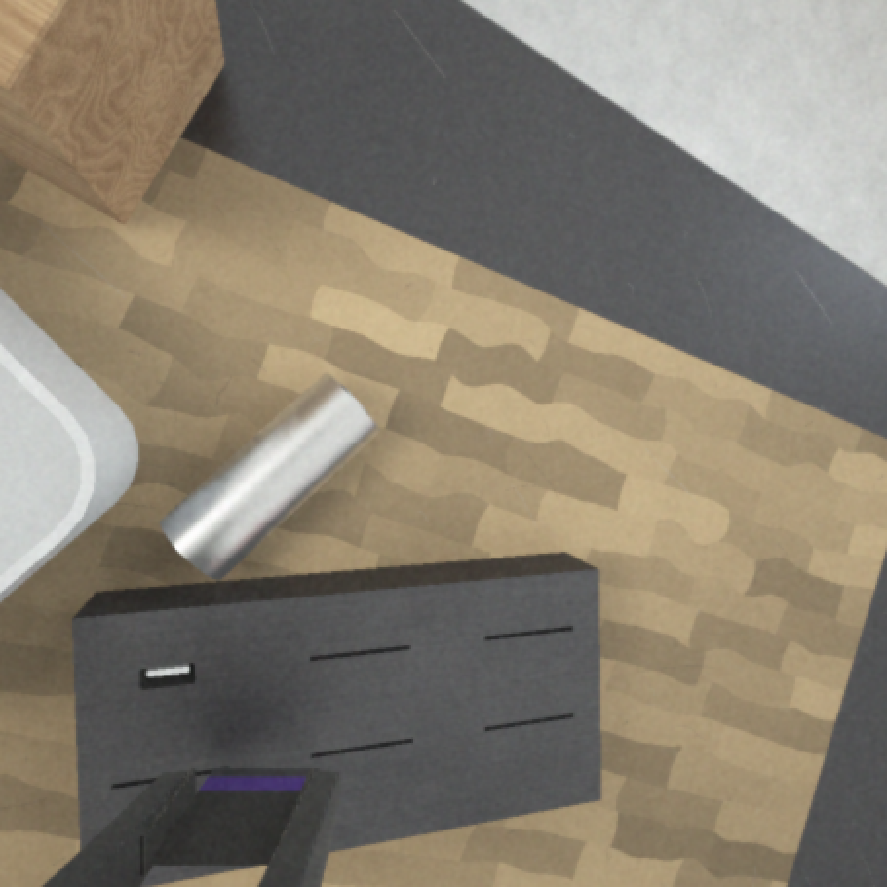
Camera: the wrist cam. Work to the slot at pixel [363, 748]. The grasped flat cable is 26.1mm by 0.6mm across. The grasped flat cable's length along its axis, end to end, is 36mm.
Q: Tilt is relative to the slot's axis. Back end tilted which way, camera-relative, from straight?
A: Toward the camera.
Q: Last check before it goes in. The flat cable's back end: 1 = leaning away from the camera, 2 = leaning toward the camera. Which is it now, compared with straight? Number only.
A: 2
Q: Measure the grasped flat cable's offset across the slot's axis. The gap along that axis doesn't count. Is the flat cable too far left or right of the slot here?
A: left
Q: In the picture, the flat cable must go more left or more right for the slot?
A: More right
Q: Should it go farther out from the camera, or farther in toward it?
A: Farther out from the camera, 4.3 mm.
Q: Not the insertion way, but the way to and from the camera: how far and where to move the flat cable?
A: 4.3 mm farther from the camera
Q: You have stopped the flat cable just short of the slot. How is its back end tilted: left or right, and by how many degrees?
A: Left, 15°
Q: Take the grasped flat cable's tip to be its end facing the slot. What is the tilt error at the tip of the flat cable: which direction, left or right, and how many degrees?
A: Right, 15°
